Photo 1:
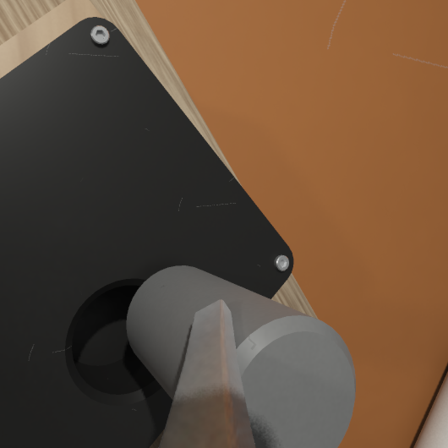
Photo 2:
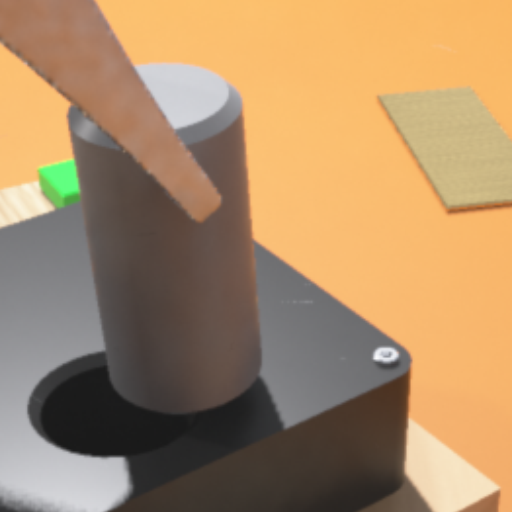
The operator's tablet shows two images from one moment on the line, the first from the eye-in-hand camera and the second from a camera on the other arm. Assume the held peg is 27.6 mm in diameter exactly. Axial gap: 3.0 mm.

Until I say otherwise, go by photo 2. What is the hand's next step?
Swing the held peg's tail end 2.6 degrees right, pivoting on its tip. Move the held peg 13 mm left and 3 mm closer to the camera. Then guide it straight in.

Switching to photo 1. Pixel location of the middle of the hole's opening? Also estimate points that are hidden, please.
(129, 341)

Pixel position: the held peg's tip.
(175, 316)

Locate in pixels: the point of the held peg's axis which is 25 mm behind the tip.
(216, 346)

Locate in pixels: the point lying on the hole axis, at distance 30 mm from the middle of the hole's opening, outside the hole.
(173, 380)

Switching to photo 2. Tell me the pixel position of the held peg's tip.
(186, 372)

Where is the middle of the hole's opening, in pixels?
(118, 400)

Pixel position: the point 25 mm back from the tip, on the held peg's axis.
(172, 256)

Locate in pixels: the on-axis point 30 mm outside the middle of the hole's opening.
(103, 257)

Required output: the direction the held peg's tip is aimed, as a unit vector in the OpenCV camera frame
[0.04, 0.78, 0.62]

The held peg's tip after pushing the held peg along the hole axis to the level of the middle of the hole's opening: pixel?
(187, 385)

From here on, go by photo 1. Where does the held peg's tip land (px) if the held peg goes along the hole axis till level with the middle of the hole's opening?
(171, 314)
